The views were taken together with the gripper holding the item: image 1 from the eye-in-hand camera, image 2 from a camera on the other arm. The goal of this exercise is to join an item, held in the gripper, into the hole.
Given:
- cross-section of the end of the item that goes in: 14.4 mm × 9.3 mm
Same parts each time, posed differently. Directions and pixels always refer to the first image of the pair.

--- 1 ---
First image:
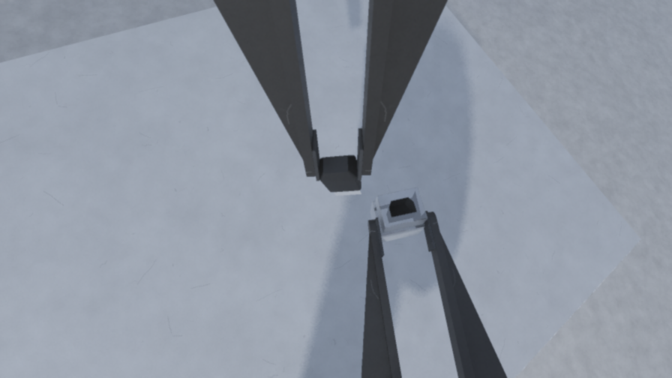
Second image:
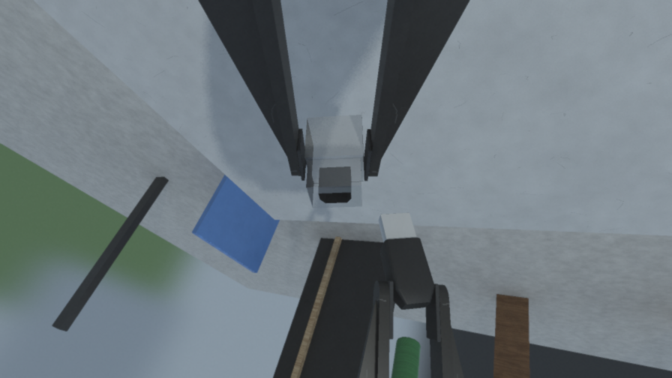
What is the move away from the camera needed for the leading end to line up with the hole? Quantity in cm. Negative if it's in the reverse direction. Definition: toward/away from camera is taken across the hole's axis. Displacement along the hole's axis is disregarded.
-0.44

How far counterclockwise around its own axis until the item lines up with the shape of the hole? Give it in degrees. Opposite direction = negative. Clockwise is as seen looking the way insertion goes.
11
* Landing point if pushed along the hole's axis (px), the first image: (348, 188)
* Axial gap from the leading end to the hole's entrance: 0.27 cm

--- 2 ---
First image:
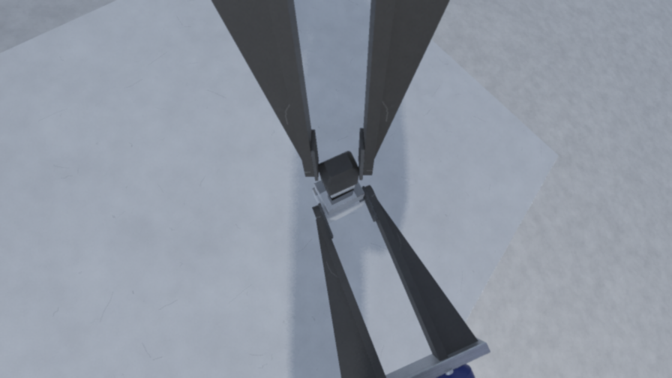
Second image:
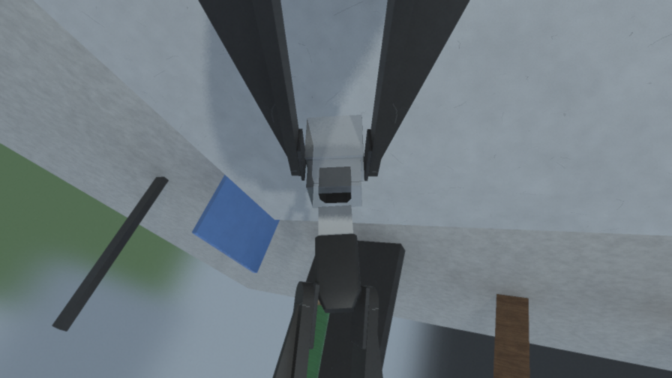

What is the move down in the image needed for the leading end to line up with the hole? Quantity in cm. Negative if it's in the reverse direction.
0.00

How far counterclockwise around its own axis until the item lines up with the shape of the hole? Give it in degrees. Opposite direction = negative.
2
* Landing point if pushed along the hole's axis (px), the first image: (339, 188)
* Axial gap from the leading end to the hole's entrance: 0.66 cm

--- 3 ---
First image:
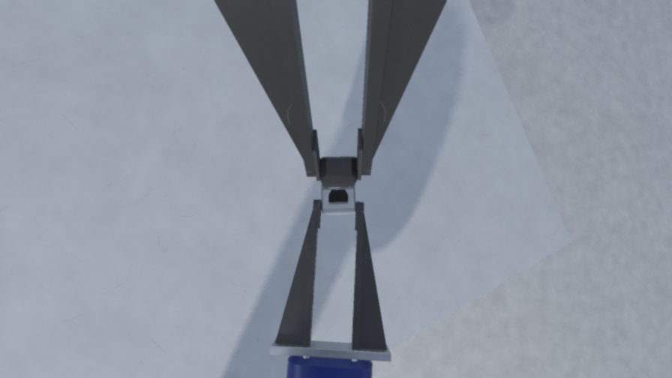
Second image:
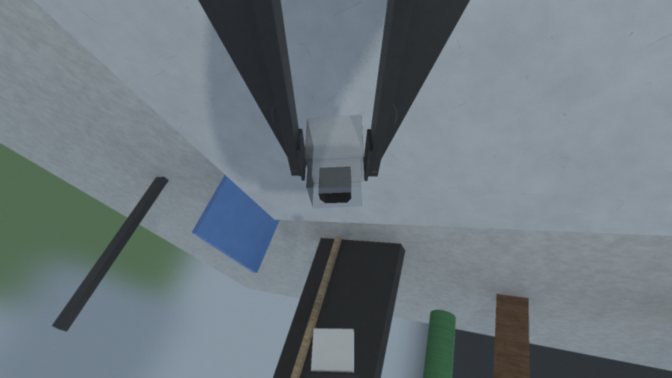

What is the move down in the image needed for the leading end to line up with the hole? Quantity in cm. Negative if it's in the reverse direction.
0.18

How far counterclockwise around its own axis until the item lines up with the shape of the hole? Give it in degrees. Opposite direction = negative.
1
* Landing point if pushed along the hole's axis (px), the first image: (338, 193)
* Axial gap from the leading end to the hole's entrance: 5.59 cm

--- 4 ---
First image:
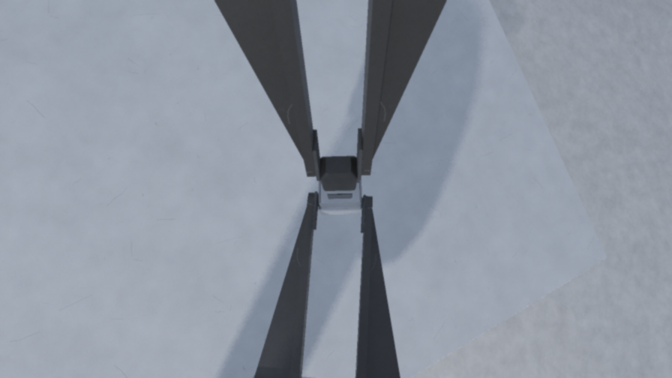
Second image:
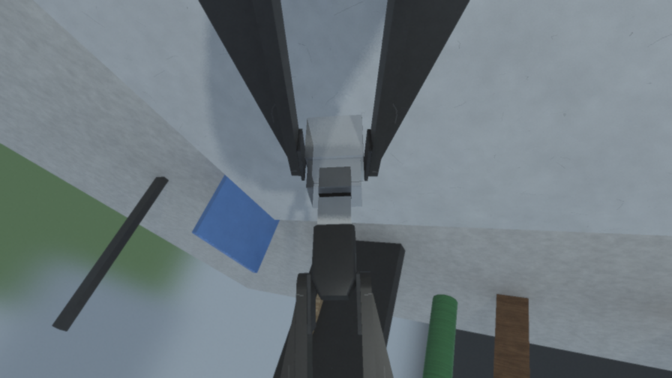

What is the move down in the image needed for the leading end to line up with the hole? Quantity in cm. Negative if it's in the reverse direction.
0.00

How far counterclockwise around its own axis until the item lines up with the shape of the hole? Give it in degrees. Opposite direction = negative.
0
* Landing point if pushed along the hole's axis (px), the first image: (339, 186)
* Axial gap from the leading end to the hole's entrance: 0.18 cm

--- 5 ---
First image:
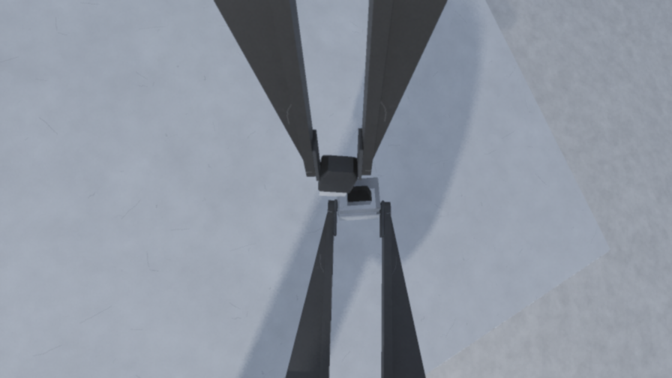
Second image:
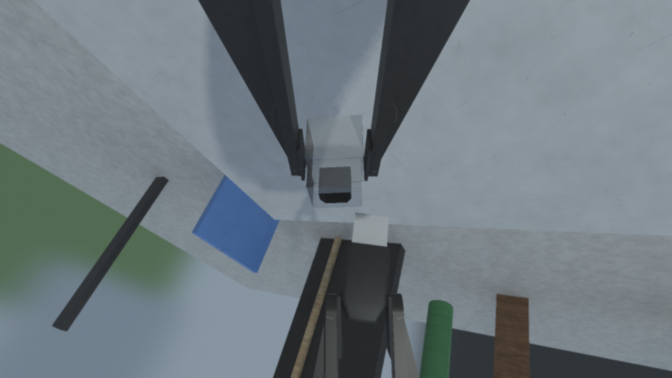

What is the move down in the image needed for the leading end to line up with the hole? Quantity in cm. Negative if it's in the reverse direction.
0.12

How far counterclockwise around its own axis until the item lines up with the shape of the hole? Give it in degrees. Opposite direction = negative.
5
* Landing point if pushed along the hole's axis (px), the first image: (332, 191)
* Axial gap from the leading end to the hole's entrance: 0.98 cm
